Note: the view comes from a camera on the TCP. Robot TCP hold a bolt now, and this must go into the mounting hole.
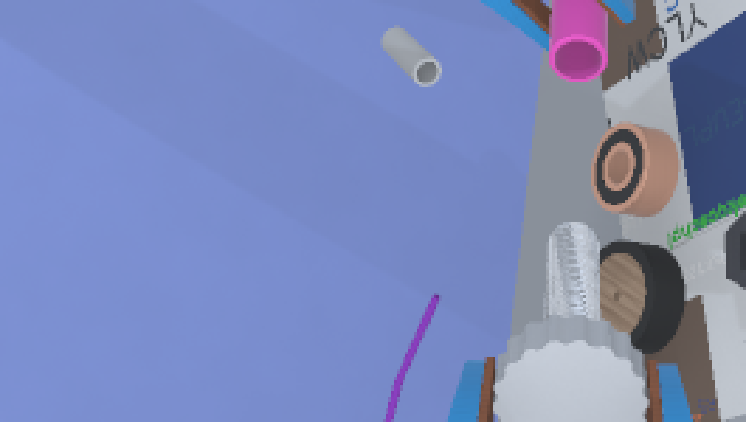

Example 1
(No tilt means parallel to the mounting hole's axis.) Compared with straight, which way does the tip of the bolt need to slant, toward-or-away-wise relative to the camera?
Toward the camera

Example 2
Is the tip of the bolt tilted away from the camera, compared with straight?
Yes

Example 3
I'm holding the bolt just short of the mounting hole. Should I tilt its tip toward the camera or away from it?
Toward the camera.
